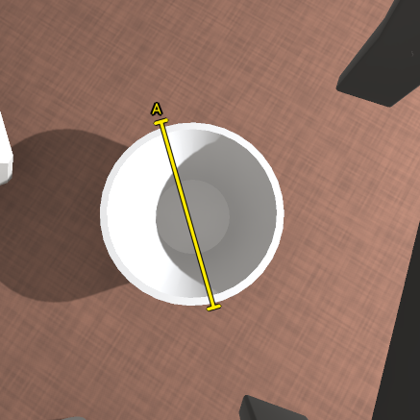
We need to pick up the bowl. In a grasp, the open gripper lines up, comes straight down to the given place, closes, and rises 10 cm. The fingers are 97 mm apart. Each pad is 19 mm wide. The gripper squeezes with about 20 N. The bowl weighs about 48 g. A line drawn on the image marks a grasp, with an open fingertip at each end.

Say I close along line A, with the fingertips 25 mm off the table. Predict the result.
It's held firmly, and lifts cleanly.
